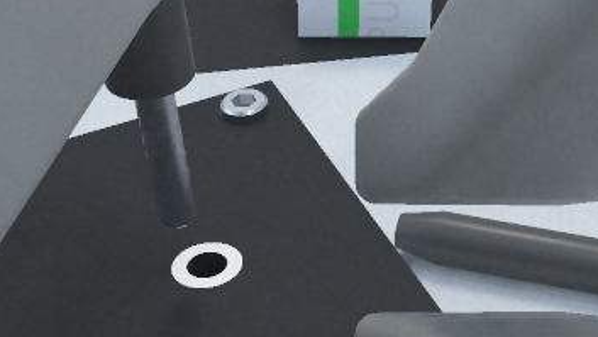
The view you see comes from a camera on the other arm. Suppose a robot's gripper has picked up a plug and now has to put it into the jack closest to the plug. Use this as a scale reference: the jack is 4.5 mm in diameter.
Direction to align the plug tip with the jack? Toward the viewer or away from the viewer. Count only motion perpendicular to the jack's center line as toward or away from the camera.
Away
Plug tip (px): (178, 220)
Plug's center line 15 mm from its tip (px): (155, 100)
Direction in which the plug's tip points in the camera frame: [0.06, 0.77, 0.63]
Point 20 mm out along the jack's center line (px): (179, 113)
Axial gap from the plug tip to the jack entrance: 8 mm
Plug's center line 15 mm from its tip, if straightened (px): (155, 100)
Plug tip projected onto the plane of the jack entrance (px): (190, 280)
